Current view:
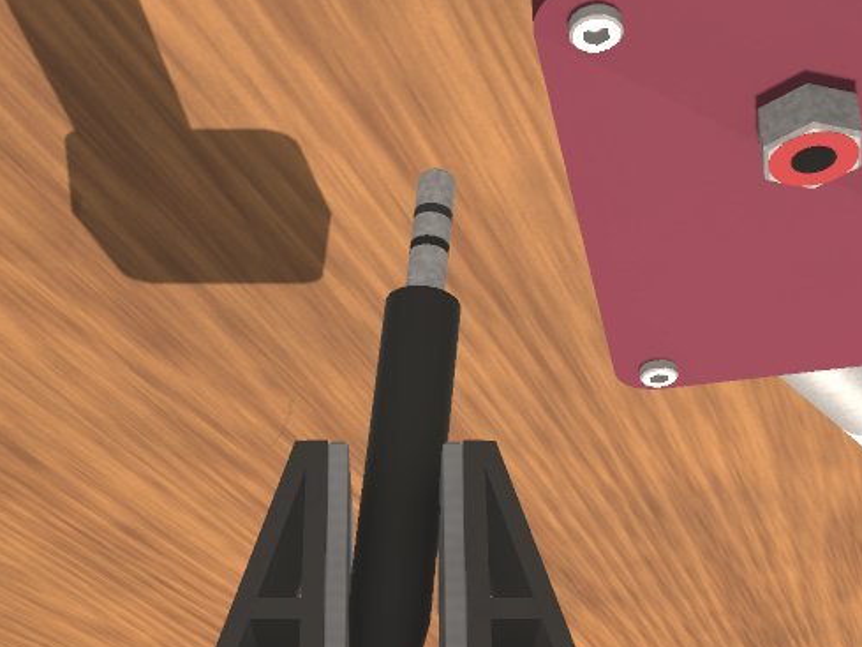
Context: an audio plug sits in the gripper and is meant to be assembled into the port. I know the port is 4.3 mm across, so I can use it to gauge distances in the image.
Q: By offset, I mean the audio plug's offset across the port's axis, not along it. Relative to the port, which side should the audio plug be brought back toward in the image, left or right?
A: Right
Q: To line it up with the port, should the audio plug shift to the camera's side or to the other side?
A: the other side
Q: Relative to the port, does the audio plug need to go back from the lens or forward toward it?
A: Back from the lens, 8.7 mm.
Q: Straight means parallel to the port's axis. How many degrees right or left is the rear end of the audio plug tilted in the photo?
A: 6° left.
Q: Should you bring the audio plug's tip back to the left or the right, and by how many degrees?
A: The left, 6°
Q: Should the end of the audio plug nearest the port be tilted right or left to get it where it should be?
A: left
